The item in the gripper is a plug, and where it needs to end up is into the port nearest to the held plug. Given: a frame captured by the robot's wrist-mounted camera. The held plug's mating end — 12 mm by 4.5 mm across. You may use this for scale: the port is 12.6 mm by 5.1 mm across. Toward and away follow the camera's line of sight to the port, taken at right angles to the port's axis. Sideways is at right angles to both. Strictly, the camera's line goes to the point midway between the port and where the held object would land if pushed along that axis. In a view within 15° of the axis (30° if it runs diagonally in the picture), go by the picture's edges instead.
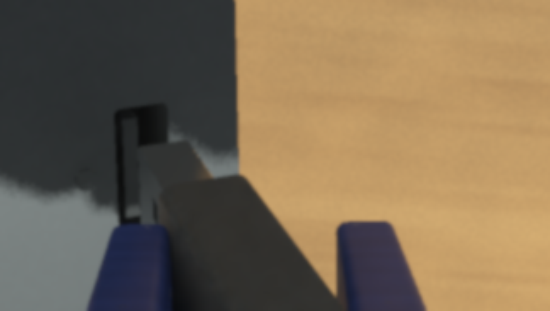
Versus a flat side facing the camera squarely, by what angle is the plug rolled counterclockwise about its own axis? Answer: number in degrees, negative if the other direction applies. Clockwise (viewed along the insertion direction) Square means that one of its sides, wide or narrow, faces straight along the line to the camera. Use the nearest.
-26
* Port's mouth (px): (143, 170)
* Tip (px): (165, 207)
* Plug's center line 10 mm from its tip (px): (197, 262)
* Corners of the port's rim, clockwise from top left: (113, 109), (167, 102), (171, 228), (119, 237)
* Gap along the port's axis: 8 mm
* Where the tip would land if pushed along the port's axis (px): (143, 170)
